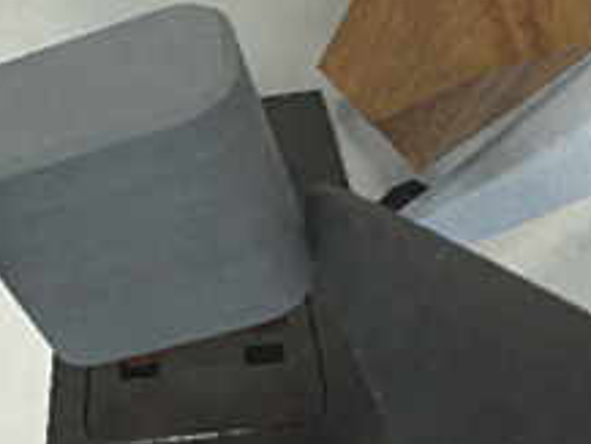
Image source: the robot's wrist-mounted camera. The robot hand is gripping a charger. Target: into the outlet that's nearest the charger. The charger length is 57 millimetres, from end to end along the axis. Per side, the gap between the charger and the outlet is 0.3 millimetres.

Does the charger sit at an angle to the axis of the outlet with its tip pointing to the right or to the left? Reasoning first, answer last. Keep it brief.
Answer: Tip at (208, 340)
50 mm back along its center line: (93, 126)
If it were straight, that would be at (167, 97)
The difference has a component of 77.8 px to the left
At about 7.5 px/mm, that's 77.8 / 7.5 = 10.4 mm
Its rear end leans asin(10.4 / 50) = 12° that way, so its tip points to the right
Answer: right
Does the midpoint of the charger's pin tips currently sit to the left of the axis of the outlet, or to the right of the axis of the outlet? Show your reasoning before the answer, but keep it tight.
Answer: Tip at (208, 340), outlet at (201, 360)
Gap along the axis ≈ 7.2 mm
Pushed straight in, it lands at (213, 366)
Its miss has a component of 10.1 px to the right
Scale that way ≈ 5.73 px/mm
Offset = 10.1 / 5.73 = 1.8 mm
Answer: right
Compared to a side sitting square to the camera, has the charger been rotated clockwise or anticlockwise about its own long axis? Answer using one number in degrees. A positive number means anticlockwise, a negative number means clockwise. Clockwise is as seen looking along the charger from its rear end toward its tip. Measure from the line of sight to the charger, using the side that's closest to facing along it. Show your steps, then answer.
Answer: Across its tip, its midline runs from (130, 360) to (289, 318)
Square to the camera, that would run from (134, 379) to (282, 300)
So it's rolled about 18° clockwise
Answer: -18
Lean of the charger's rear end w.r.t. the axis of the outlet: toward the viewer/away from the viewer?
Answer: toward
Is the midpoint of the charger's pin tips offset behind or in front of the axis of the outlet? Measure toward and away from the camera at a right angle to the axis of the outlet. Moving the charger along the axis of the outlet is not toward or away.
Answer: in front
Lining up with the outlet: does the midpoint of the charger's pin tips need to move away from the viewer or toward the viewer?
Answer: away
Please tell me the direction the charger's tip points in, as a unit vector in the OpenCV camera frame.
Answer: [0.35, 0.71, 0.60]
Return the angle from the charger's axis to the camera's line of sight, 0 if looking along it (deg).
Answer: 40°
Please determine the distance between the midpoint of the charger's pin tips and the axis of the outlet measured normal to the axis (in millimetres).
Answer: 2.5 mm
